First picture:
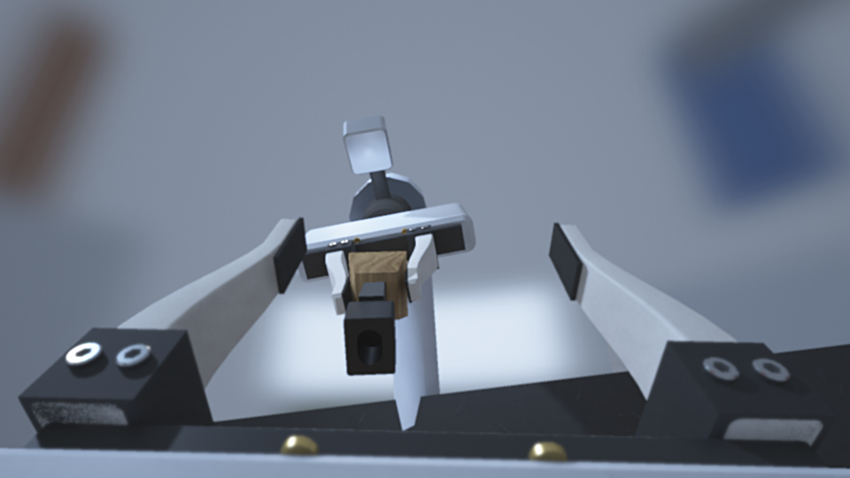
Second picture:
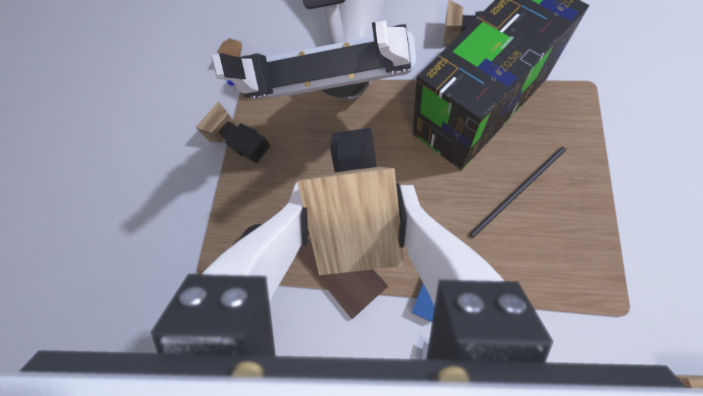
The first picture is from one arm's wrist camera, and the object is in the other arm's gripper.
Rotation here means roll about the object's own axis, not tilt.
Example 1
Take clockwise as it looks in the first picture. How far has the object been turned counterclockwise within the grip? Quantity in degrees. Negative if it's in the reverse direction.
-9

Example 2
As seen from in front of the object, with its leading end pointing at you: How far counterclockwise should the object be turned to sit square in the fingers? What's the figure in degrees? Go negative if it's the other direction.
9

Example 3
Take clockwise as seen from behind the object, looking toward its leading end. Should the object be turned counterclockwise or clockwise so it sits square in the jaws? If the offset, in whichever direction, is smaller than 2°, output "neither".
Clockwise
